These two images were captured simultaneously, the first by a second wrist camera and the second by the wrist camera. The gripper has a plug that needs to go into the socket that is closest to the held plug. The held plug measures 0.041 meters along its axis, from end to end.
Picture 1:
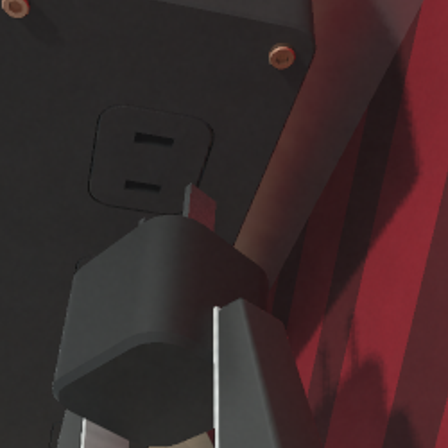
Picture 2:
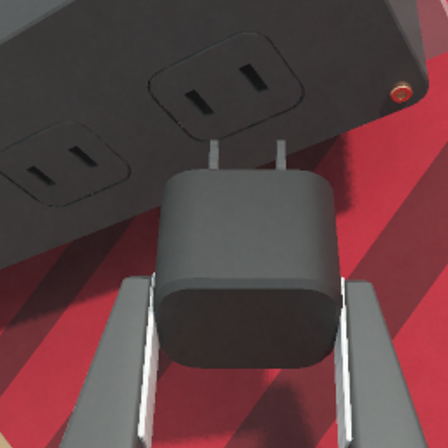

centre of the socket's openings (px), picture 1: [148, 164]
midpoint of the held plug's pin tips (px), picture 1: [176, 210]
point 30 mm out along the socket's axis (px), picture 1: [139, 289]
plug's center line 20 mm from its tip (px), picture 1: [168, 294]
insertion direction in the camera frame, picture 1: [0.05, -0.87, 0.50]
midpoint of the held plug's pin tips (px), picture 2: [247, 151]
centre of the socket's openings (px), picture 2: [226, 91]
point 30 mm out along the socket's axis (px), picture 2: [222, 212]
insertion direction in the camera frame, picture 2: [0.01, -0.86, 0.50]
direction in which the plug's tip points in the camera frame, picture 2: [0.00, -0.83, 0.56]
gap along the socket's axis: 12 mm
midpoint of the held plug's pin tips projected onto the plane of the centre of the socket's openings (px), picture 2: [247, 107]
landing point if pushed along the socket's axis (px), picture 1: [179, 164]
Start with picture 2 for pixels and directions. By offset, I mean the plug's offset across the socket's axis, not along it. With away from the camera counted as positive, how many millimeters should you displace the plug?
-4 mm
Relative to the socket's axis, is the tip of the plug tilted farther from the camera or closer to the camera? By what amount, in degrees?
4 deg farther
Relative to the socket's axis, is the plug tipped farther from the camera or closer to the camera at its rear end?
closer
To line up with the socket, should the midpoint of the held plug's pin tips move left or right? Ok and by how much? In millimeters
4 mm left
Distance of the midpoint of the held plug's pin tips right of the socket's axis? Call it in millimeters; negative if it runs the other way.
4
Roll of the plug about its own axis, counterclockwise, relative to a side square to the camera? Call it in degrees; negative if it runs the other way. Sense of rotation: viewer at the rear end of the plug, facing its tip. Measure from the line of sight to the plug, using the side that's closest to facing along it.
-1
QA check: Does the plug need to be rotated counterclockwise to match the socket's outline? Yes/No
Yes
